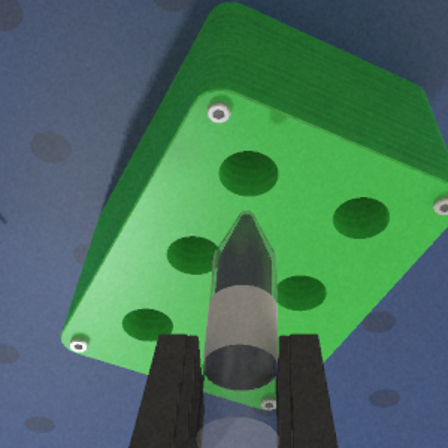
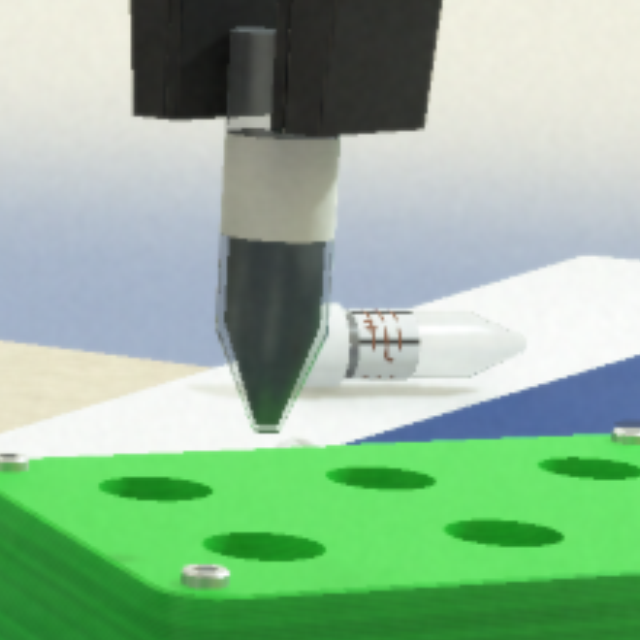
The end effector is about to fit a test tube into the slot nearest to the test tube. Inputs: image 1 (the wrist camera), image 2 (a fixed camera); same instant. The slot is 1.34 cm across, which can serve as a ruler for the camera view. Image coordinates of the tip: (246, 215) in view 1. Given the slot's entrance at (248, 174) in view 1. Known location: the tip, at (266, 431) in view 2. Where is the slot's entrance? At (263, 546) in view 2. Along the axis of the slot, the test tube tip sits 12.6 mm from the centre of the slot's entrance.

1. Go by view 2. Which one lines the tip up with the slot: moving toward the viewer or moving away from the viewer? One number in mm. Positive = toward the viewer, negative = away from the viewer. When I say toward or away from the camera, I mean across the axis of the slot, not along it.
-0.6

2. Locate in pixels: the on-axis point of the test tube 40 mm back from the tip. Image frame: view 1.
(237, 429)

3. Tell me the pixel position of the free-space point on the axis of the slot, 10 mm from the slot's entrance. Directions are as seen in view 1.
(247, 208)

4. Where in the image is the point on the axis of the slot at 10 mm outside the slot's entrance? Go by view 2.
(268, 454)

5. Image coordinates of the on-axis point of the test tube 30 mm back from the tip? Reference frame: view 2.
(282, 145)

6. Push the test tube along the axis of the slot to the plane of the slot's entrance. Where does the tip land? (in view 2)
(259, 547)

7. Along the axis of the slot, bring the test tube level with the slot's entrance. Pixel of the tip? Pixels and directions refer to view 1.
(248, 171)
